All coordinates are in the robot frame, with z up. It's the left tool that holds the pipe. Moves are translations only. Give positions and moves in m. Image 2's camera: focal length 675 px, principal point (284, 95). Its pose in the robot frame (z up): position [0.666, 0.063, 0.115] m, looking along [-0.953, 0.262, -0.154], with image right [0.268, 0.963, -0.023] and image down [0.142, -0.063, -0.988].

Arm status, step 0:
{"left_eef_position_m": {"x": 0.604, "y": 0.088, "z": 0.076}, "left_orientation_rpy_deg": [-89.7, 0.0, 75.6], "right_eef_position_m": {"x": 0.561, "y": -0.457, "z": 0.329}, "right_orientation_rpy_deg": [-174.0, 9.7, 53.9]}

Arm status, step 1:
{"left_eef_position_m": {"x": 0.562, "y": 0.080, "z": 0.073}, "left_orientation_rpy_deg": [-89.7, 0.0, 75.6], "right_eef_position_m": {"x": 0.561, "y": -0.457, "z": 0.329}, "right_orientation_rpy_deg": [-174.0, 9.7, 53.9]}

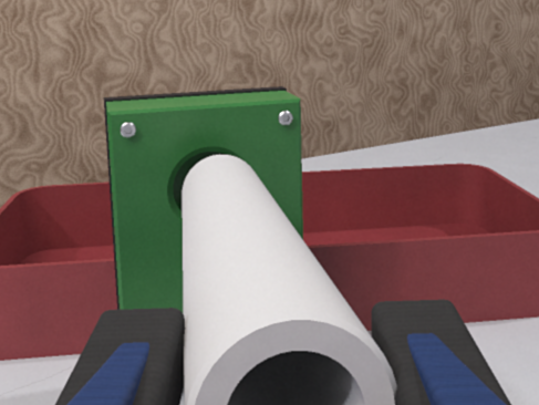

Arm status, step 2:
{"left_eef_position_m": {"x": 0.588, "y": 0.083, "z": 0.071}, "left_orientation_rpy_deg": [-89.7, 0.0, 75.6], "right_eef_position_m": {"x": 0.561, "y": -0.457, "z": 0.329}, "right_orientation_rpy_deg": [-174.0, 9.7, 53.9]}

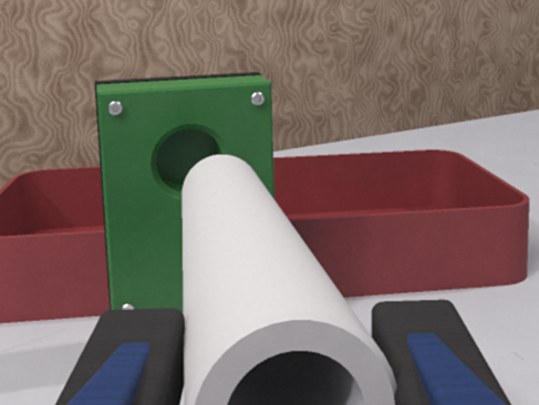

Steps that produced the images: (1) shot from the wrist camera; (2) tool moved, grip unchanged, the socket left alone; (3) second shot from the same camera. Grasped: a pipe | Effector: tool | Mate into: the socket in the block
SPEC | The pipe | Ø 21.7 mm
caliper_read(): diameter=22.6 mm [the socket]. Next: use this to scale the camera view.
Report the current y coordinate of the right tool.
-0.457 m
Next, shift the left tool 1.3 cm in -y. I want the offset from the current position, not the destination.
{"x": 0.000, "y": -0.013, "z": 0.000}
